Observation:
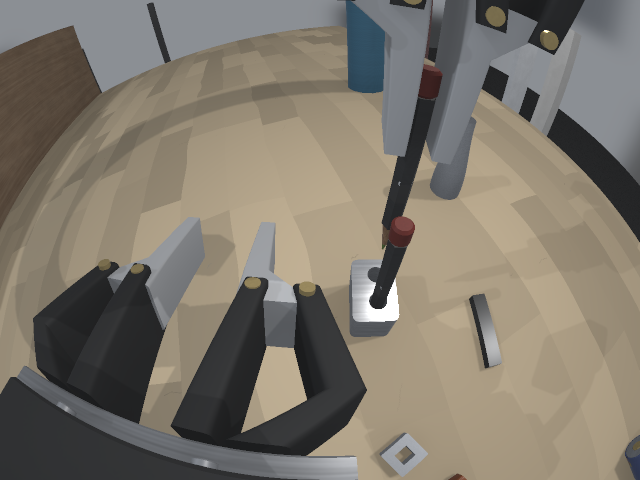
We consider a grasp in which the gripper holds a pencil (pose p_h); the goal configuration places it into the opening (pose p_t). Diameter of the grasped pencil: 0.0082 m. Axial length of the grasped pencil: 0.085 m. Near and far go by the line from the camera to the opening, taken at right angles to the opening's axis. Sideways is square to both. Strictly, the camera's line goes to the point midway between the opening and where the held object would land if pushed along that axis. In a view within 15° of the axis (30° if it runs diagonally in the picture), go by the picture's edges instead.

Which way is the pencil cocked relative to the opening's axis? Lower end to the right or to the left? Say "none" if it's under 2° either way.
Left
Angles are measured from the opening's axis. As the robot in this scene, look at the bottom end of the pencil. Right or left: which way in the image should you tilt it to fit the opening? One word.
right
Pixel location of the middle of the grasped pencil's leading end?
(382, 248)
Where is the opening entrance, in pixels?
(376, 274)
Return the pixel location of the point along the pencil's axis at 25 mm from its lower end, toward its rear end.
(393, 214)
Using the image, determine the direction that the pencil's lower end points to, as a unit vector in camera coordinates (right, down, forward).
[0.04, 0.59, 0.80]
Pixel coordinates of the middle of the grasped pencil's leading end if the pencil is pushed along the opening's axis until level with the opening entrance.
(376, 273)
